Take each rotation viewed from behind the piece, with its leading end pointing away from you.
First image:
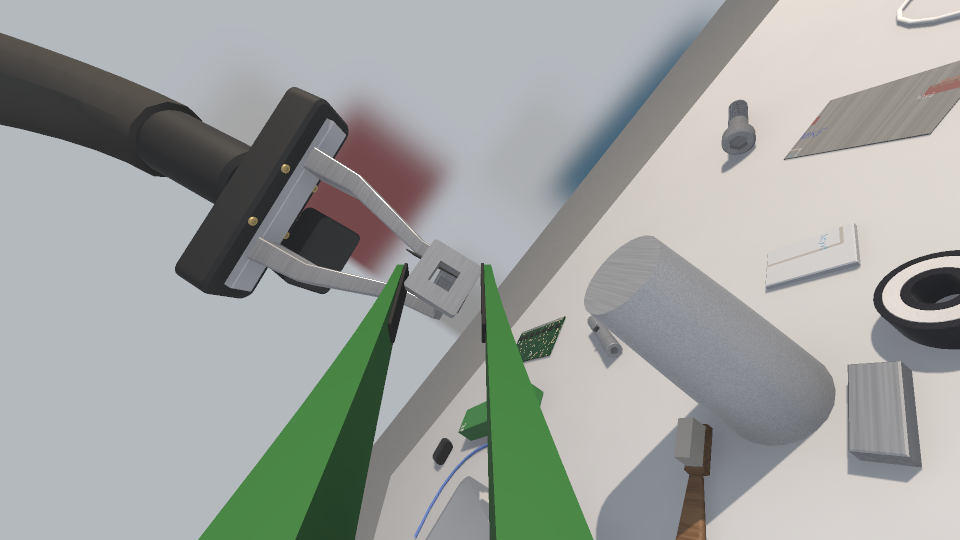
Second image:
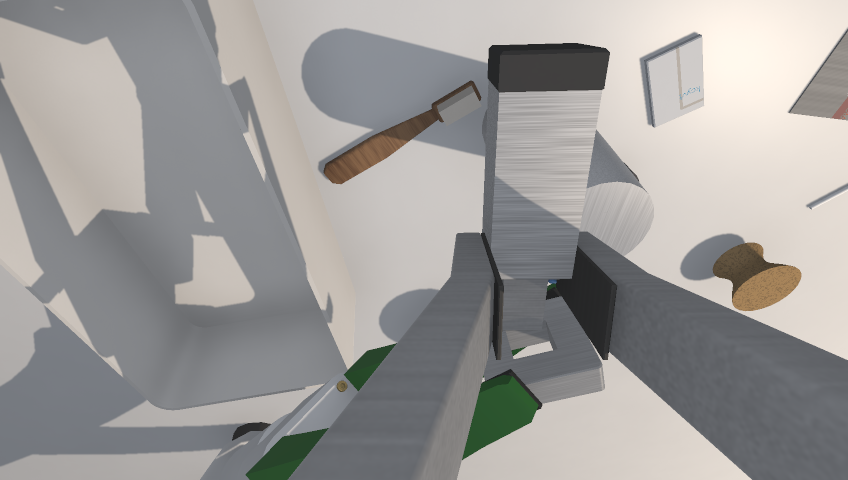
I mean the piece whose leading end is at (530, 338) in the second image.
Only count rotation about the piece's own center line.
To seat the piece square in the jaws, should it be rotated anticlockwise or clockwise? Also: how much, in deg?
30 degrees anticlockwise
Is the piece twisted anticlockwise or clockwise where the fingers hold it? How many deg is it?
30 degrees clockwise
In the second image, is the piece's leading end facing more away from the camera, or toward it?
toward
